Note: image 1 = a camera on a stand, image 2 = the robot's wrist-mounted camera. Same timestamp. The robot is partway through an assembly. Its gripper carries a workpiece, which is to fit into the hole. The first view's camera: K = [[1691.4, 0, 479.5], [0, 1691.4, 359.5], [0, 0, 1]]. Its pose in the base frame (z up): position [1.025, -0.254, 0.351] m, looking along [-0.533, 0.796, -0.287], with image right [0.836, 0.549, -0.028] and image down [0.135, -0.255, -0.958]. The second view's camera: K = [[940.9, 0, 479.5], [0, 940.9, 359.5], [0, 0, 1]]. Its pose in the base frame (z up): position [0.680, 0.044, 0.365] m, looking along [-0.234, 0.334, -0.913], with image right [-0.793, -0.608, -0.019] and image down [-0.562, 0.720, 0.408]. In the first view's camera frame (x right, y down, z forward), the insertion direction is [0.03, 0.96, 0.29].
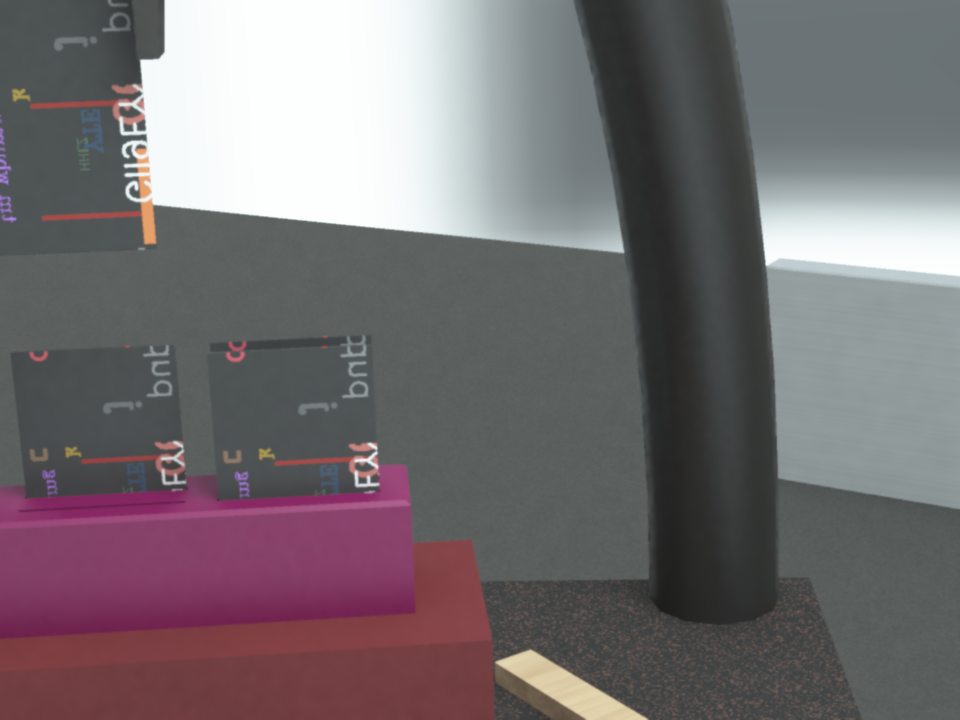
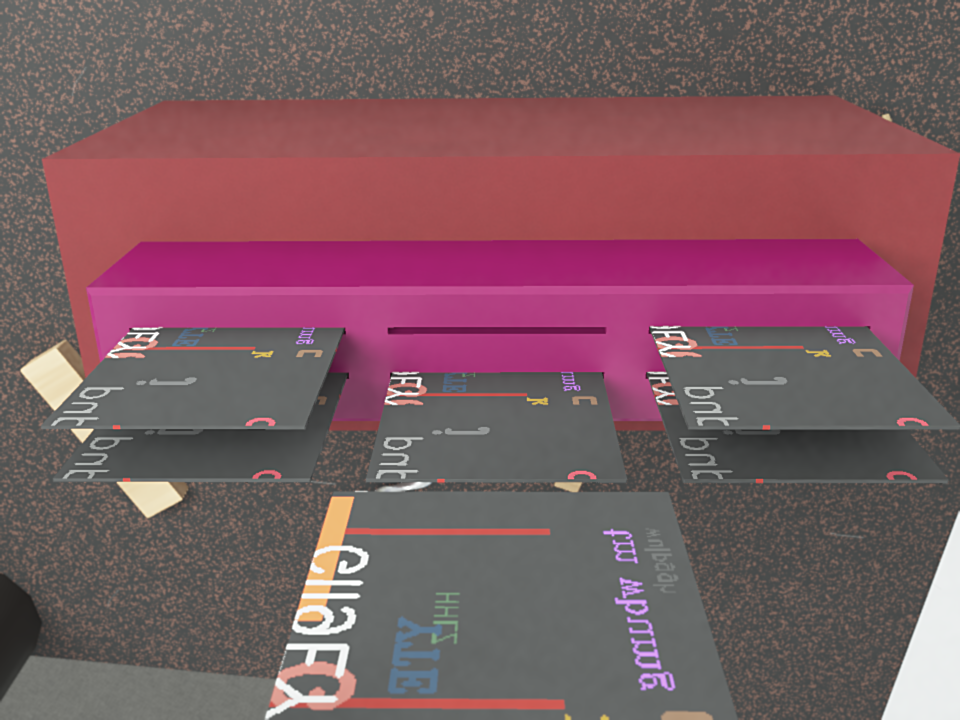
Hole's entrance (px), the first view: (102, 506)
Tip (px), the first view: (69, 252)
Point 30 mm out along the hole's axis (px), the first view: (93, 421)
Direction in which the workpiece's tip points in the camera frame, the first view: [0.03, 0.96, 0.29]
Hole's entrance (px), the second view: (496, 330)
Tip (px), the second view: (500, 493)
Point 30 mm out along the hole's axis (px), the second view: (496, 381)
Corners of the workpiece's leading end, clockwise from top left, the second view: (342, 490), (659, 491), (659, 496), (342, 495)
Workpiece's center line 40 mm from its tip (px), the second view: (500, 668)
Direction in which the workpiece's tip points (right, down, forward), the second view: [0.02, -0.41, 0.91]
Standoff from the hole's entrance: 89 mm
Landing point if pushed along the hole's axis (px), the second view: (500, 300)
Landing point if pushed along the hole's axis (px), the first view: (96, 515)
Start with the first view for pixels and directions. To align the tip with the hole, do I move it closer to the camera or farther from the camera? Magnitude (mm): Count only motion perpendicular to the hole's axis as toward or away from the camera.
Farther, 8 mm
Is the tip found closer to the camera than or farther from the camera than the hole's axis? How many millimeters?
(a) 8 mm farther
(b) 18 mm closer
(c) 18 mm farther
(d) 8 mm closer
d
